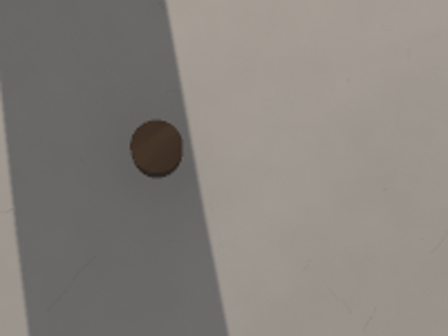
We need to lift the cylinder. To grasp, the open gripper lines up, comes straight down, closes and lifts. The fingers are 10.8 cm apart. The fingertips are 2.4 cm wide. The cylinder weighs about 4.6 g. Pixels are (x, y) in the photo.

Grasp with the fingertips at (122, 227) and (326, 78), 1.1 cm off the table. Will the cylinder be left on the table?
Yes.
